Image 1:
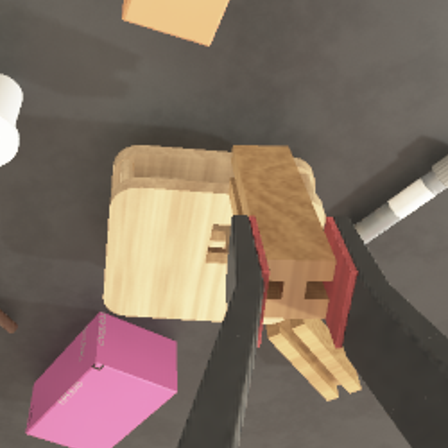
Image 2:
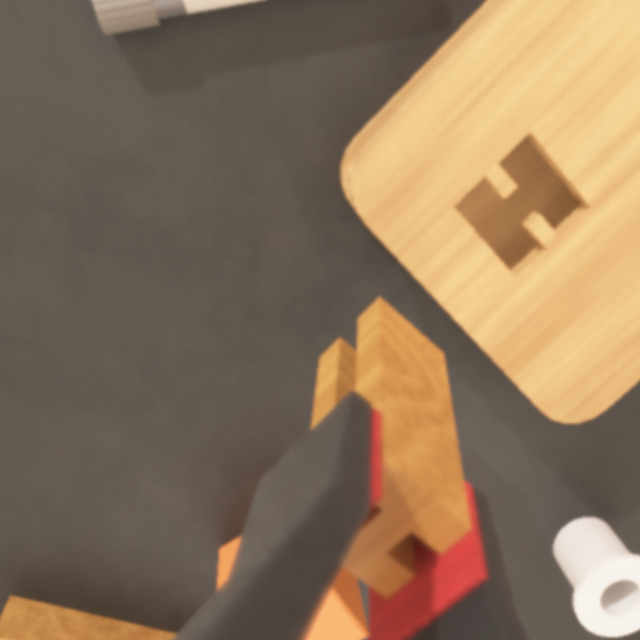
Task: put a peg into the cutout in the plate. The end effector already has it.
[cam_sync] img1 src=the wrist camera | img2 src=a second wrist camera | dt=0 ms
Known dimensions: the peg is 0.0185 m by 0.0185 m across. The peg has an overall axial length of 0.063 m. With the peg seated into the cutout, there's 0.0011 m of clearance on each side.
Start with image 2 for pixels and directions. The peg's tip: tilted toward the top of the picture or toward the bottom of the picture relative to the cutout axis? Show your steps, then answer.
Tip at (381, 355)
50 mm back along its center line: (383, 484)
If it were straight, that would be at (423, 447)
The difference has a component of 36.9 px toward the bottom of the picture
At about 5.62 px/mm, that's 36.9 / 5.62 = 6.6 mm
Its tail end leans asin(6.6 / 50) = 8° that way, so its tip points toward the top of the picture
=> Up
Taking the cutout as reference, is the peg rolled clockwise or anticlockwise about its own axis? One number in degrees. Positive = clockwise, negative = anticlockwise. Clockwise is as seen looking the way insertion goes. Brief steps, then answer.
Across its tip, its midline runs from (349, 327) to (413, 382)
Matched to the cutout, that would run from (351, 325) to (410, 384)
So it's rolled about 4° anticlockwise
=> -4
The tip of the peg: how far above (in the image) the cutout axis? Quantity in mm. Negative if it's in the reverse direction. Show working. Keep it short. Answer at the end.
Tip at (381, 355), cutout at (523, 207)
Gap along the axis ≈ 5.4 mm
Pushed straight in, it lands at (378, 348)
Its miss has a component of 136.5 px toward the bottom of the picture
Scale that way ≈ 4.71 px/mm
Offset = 136.5 / 4.71 = 29.0 mm
=> -29.0
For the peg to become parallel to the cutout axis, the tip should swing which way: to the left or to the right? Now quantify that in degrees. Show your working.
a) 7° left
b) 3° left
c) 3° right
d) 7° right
Tip at (381, 355)
50 mm back along its center line: (383, 484)
If it were straight, that would be at (423, 447)
The difference has a component of 38.5 px to the left
At about 6.12 px/mm, that's 38.5 / 6.12 = 6.3 mm
Its tail end leans asin(6.3 / 50) = 7° that way, so its tip points to the right
=> a
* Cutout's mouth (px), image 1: (235, 245)
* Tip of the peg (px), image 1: (257, 170)
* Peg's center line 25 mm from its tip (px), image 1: (269, 209)
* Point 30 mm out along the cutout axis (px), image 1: (243, 308)
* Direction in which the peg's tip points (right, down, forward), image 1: [-0.02, -0.47, 0.88]
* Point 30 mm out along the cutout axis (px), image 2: (571, 231)
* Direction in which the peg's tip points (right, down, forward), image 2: [0.00, -0.54, 0.84]
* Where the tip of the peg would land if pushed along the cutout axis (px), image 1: (255, 160)
